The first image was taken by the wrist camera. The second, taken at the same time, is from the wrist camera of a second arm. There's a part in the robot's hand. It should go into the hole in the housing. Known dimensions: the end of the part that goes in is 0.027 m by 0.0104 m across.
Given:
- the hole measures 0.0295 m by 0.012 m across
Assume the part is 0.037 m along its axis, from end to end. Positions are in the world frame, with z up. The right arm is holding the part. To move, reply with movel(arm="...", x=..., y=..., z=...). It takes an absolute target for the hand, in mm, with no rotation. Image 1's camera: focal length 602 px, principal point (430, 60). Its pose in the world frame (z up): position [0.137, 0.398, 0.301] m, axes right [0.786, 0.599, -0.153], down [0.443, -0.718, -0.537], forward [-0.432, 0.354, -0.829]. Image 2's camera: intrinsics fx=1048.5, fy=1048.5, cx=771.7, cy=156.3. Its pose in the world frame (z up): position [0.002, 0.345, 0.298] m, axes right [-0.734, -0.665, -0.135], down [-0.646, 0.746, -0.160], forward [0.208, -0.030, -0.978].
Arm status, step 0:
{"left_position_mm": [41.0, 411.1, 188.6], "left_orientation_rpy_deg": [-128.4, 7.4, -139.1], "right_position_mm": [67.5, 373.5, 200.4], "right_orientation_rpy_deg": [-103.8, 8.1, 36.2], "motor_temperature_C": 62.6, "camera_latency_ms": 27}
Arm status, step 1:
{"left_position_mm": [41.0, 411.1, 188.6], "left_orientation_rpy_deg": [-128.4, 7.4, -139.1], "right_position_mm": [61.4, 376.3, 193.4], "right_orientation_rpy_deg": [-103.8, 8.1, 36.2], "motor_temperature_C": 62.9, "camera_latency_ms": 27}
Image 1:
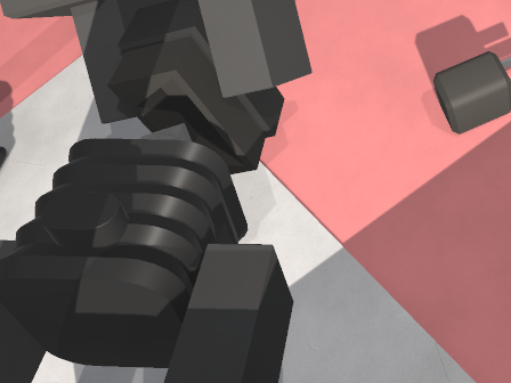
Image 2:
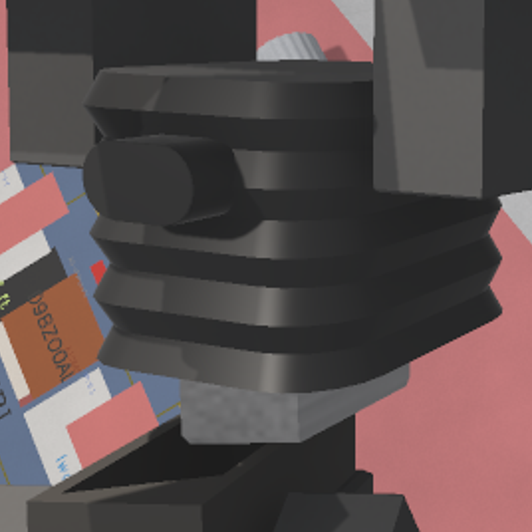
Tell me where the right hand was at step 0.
[67.5, 373.5, 200.4]
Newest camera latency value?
27 ms
